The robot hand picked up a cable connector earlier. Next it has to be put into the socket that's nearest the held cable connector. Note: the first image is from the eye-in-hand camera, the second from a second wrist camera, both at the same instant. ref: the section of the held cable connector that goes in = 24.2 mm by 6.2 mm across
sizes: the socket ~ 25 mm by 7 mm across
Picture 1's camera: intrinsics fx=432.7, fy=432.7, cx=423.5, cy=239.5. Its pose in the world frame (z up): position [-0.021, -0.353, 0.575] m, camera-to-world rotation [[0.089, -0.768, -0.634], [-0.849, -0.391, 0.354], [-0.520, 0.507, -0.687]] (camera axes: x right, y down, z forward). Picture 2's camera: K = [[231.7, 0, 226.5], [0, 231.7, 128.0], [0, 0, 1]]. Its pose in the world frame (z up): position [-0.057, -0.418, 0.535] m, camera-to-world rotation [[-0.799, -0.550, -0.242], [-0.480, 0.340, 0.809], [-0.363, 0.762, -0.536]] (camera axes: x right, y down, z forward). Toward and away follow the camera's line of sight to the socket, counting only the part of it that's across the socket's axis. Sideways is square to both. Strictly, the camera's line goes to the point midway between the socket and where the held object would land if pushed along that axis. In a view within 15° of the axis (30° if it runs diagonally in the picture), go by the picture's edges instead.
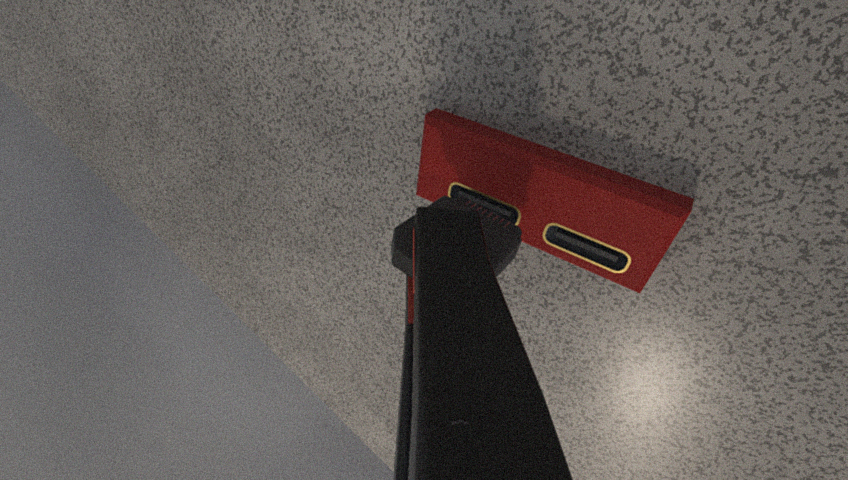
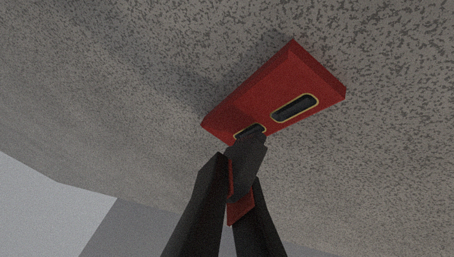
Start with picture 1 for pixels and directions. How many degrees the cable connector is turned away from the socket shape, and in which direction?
3° clockwise
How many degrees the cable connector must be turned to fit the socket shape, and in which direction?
3° counterclockwise
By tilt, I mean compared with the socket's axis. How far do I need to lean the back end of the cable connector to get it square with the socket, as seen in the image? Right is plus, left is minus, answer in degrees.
5°
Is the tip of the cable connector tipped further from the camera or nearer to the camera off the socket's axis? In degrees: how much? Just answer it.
1 deg further
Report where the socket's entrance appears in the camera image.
(483, 204)
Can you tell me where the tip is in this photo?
(487, 218)
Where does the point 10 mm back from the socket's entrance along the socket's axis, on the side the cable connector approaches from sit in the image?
(469, 218)
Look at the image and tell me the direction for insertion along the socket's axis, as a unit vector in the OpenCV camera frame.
[0.52, -0.51, 0.69]
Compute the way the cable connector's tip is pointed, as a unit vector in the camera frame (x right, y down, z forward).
[0.58, -0.43, 0.69]
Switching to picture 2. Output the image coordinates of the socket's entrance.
(248, 133)
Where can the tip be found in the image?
(250, 138)
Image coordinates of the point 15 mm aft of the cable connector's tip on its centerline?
(239, 161)
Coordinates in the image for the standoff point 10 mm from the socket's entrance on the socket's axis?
(243, 147)
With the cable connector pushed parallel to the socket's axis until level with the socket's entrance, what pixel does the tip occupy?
(253, 130)
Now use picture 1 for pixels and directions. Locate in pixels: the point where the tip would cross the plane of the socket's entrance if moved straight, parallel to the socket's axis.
(494, 210)
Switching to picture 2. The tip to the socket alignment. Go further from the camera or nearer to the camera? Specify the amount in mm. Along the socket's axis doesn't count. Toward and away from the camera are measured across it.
3.9 mm further
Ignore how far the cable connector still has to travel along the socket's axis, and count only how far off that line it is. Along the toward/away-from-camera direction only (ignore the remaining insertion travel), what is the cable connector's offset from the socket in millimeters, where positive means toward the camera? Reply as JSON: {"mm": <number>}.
{"mm": 3.9}
